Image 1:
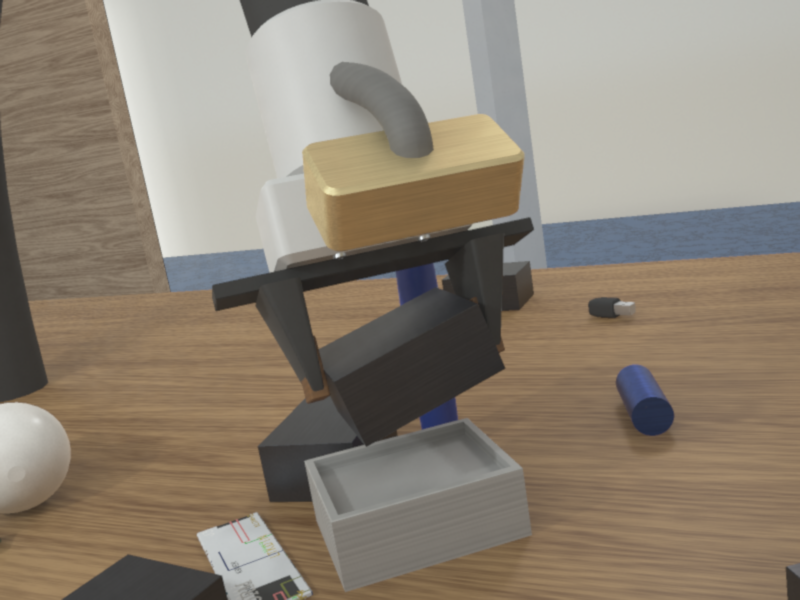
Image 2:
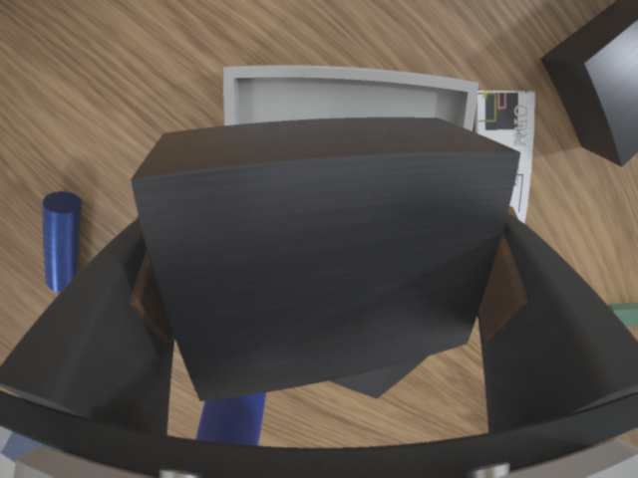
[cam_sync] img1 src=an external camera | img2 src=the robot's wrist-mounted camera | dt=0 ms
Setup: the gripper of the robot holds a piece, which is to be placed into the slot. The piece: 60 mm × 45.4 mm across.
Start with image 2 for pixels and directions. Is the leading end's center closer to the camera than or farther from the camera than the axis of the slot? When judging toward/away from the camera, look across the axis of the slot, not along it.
farther
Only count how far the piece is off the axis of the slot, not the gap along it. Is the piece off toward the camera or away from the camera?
away from the camera
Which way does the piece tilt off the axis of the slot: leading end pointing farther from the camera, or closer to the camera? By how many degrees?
3° closer
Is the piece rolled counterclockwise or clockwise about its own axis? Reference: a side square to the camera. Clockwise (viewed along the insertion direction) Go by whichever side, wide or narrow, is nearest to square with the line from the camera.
clockwise
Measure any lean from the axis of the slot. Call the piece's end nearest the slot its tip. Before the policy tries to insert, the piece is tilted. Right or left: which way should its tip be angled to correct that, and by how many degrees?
Right, 15 degrees
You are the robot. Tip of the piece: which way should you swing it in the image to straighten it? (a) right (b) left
a
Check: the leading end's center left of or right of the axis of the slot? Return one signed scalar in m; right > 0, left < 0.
-0.0106
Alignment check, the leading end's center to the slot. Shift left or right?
right
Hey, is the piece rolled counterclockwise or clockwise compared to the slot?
counterclockwise
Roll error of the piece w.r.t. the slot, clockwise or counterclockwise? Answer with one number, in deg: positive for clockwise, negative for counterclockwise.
-2
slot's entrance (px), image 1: (407,463)
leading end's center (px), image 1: (418,391)
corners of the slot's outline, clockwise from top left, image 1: (313,461), (463,421), (511,466), (338,515)
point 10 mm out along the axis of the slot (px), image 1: (402,440)
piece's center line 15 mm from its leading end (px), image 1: (402,359)
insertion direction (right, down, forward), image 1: [0.16, 0.96, 0.23]
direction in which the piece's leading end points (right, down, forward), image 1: [0.40, 0.88, 0.27]
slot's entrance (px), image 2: (349,168)
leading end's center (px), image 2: (312,217)
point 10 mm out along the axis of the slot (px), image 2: (352,179)
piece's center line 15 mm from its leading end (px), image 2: (330,251)
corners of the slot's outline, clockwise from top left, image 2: (233,78), (468,91), (441,248), (241,242)
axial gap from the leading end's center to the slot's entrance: 0.0266 m
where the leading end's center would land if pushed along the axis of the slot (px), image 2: (314,179)
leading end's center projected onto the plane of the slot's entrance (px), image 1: (428,453)
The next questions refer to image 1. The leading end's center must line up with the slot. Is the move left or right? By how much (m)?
0.0091 m left
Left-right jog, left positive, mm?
9.1 mm
